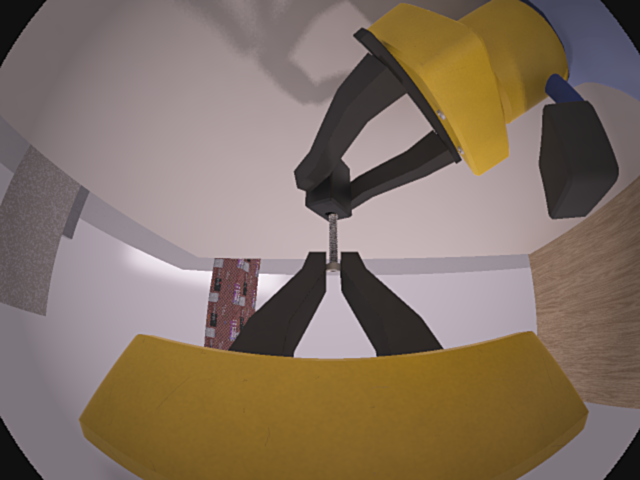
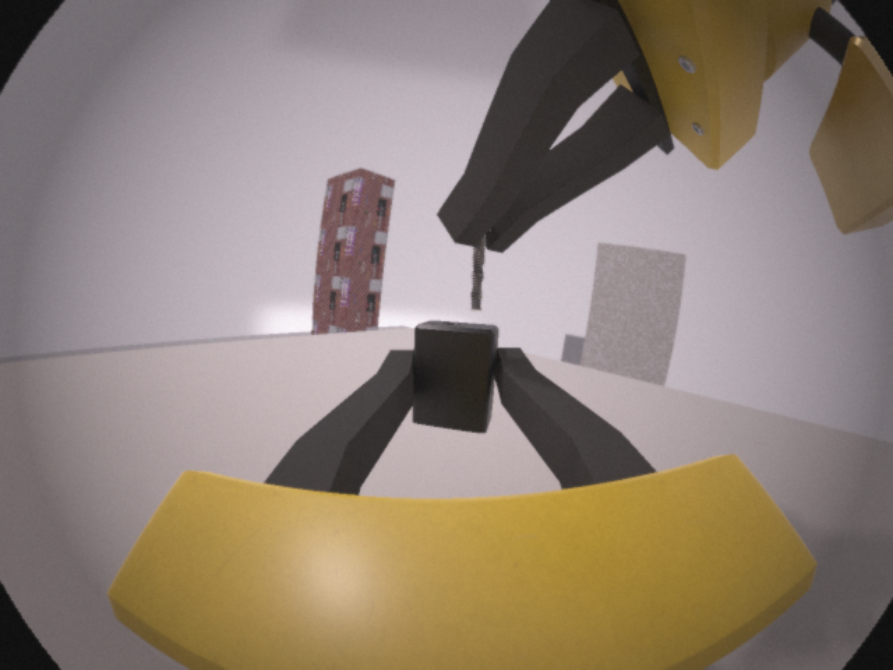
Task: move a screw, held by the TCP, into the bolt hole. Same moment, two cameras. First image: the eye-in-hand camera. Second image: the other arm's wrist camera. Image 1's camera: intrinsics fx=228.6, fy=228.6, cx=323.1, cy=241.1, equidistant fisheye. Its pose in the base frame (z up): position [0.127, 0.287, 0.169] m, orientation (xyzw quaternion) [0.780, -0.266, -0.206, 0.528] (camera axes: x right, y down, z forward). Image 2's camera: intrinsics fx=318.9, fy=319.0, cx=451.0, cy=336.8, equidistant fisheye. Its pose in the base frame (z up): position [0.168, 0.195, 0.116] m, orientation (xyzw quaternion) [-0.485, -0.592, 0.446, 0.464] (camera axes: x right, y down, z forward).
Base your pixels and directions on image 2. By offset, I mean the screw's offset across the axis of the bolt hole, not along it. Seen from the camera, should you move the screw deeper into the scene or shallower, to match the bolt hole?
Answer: Deeper
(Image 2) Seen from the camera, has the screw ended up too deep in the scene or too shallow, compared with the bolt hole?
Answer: Too shallow
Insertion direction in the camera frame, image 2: [-0.05, 0.99, 0.15]
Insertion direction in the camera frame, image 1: [0.01, -0.95, 0.30]
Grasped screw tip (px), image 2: (475, 310)
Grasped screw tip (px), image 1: (333, 215)
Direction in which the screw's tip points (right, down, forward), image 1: [0.01, -0.95, 0.30]
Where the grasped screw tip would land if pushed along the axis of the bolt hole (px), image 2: (474, 327)
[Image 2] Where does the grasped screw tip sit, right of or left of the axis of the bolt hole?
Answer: Right
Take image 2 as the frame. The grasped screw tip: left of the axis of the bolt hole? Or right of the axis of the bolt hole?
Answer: Right
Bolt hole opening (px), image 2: (452, 323)
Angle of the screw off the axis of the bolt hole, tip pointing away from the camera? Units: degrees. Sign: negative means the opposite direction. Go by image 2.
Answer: 0
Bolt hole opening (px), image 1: (329, 214)
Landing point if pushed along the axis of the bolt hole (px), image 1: (333, 205)
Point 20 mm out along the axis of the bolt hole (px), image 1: (330, 244)
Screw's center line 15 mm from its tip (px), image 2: (478, 268)
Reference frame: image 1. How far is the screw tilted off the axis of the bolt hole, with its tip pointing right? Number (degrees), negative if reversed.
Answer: 0
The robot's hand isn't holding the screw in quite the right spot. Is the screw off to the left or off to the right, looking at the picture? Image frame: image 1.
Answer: It's off to the right.
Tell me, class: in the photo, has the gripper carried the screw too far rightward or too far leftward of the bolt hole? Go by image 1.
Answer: It has carried it too far rightward.
